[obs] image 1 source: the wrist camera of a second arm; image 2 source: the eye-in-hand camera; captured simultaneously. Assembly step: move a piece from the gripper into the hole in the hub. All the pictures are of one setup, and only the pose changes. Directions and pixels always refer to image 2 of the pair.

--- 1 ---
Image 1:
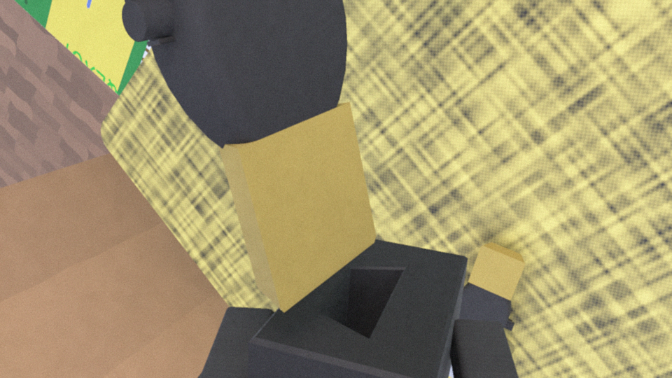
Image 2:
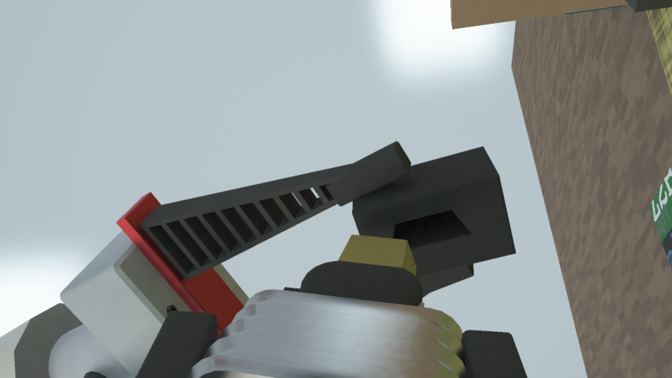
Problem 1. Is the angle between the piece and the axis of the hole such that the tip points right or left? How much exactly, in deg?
6° right
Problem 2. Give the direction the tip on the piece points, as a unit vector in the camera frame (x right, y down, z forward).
[0.18, -0.21, 0.96]
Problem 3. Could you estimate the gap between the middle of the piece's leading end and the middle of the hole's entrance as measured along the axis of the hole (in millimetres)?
12.0

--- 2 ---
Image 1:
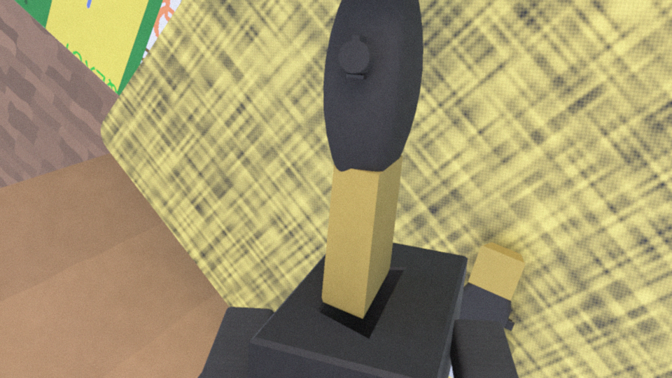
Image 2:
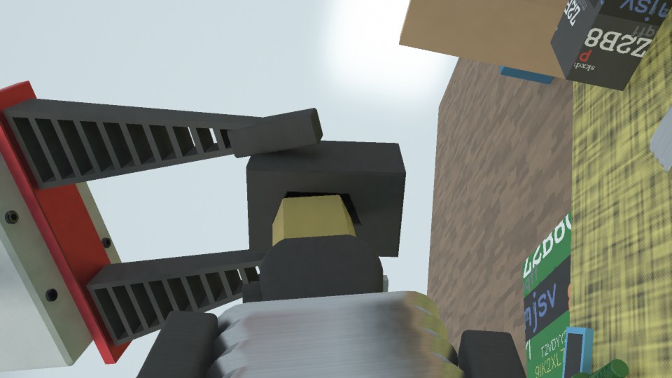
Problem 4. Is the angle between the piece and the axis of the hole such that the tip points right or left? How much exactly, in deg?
7° left
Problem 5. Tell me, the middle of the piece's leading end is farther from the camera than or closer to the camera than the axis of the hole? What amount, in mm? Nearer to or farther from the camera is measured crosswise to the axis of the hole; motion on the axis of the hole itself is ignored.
0.7 mm closer
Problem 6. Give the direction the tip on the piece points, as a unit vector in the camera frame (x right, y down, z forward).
[-0.11, -0.42, 0.90]
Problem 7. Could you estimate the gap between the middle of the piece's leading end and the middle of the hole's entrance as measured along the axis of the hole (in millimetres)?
1.6

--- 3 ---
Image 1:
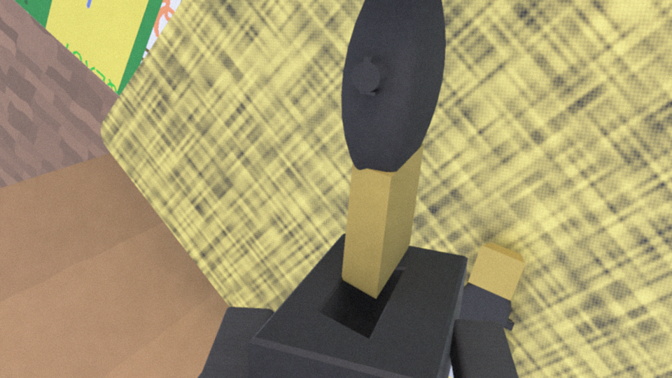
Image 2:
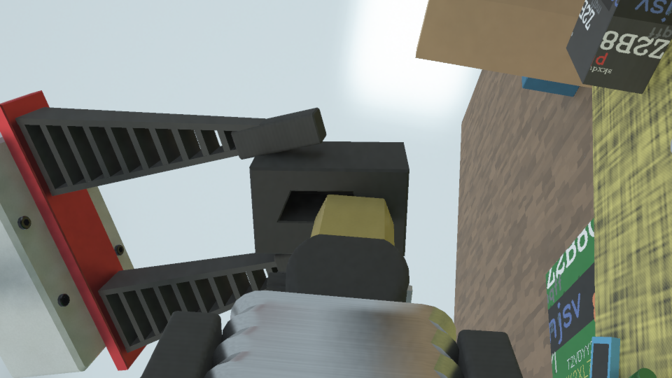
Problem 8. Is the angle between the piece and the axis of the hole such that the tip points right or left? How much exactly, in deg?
2° right
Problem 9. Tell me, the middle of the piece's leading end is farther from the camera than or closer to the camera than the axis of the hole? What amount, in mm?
1.3 mm closer
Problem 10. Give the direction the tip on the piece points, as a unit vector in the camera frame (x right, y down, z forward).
[0.08, -0.42, 0.90]
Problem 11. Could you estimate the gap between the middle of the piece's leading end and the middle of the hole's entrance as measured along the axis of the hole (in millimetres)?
0.8

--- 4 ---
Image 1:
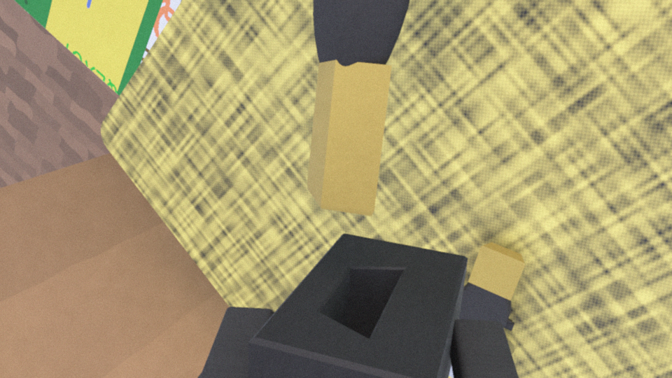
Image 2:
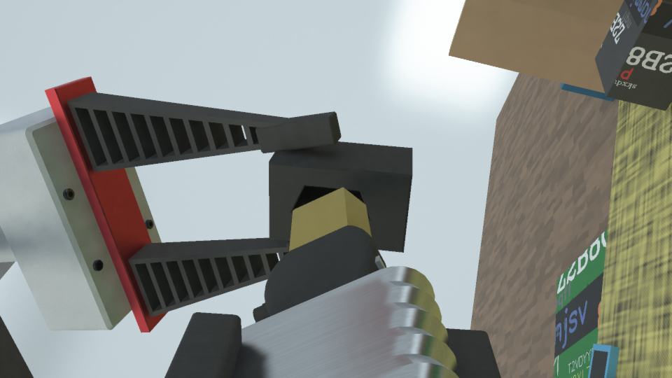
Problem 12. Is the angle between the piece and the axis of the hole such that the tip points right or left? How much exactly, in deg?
9° left
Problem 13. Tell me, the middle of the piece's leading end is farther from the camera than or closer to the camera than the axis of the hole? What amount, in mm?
6.9 mm closer
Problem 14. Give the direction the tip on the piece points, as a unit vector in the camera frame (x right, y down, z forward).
[-0.04, -0.42, 0.91]
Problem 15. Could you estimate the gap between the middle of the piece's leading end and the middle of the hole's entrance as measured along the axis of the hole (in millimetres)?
19.4

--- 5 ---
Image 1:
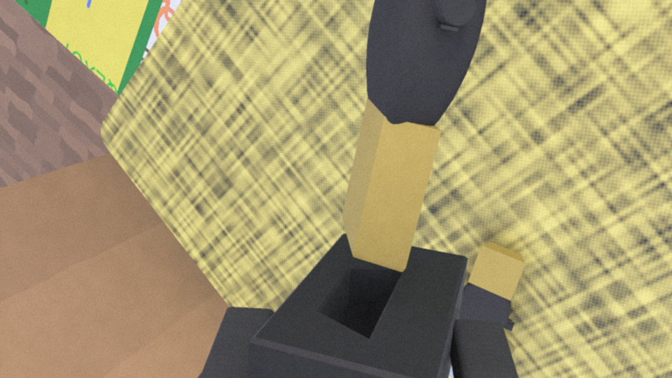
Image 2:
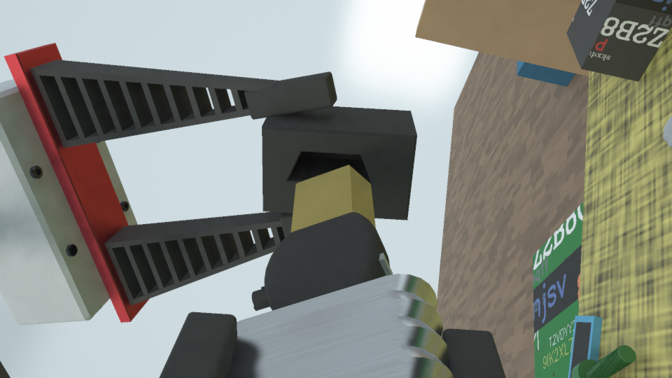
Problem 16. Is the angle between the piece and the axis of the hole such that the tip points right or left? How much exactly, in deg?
4° left
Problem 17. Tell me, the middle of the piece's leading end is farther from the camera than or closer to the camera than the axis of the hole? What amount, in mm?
0.4 mm farther
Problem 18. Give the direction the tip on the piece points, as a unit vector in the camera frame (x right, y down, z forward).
[-0.01, -0.54, 0.84]
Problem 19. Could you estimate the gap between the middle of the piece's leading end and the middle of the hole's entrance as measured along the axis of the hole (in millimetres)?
12.0

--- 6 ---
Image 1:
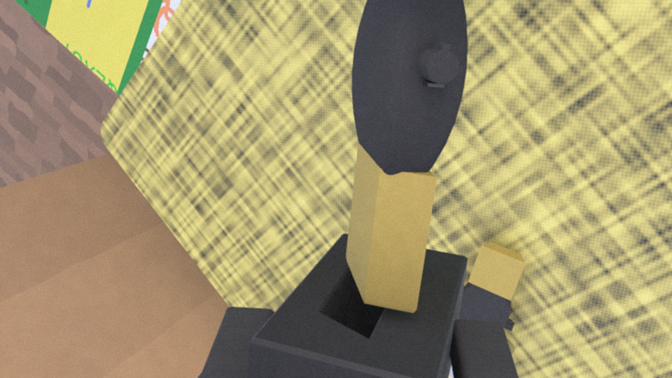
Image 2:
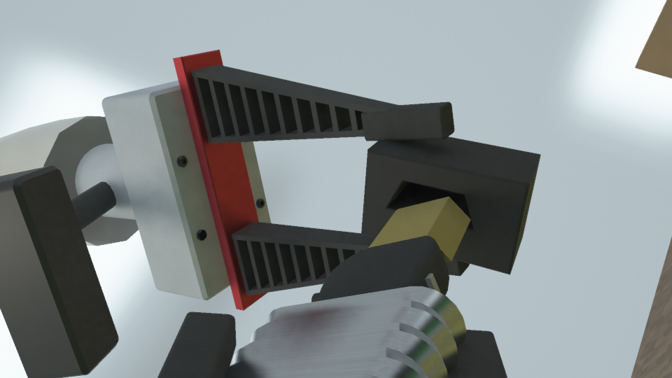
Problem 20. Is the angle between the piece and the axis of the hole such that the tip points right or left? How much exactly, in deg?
1° left
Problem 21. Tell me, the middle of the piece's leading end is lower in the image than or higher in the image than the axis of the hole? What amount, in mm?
2.5 mm lower
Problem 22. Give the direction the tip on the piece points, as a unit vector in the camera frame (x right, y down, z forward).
[0.40, -0.39, 0.83]
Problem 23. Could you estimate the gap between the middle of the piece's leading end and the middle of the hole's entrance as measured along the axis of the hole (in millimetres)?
3.2
